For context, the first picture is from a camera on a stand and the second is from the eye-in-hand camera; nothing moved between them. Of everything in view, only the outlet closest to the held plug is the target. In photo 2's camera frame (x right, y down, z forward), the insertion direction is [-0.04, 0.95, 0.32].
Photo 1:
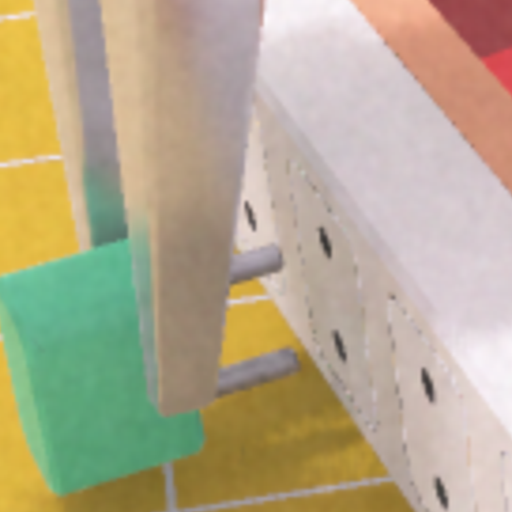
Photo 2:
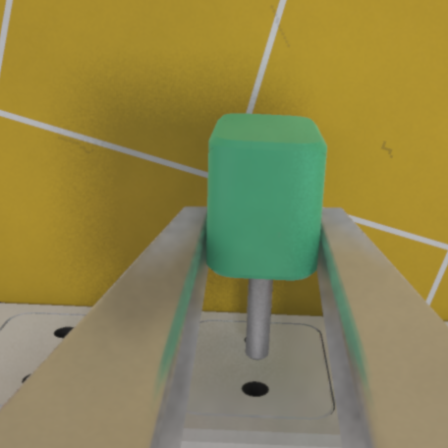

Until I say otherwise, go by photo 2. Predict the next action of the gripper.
It's lined up and straight, so slide it straight in.
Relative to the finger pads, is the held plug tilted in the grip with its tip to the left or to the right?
Left
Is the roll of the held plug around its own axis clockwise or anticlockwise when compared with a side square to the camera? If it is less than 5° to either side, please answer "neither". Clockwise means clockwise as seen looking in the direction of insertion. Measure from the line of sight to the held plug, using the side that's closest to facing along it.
neither
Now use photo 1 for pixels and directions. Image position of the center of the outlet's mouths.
[332, 294]
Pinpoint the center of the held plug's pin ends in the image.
[287, 308]
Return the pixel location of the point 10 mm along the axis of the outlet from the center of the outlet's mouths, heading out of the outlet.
[270, 313]
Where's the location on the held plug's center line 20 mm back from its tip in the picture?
[161, 346]
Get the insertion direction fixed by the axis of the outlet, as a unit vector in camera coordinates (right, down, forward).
[0.89, -0.28, 0.36]
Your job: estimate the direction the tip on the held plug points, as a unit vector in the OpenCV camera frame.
[0.89, -0.28, 0.35]
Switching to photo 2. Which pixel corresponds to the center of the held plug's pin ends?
[257, 331]
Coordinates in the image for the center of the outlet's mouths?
[255, 362]
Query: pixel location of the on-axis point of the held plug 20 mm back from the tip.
[262, 237]
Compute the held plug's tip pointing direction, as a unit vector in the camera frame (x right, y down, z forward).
[-0.05, 0.95, 0.31]
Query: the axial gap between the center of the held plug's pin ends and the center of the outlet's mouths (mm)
7.3 mm
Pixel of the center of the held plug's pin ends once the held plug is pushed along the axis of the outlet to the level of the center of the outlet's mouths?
[255, 362]
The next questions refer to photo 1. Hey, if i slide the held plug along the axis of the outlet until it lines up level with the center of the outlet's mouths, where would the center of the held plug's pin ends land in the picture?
[332, 294]
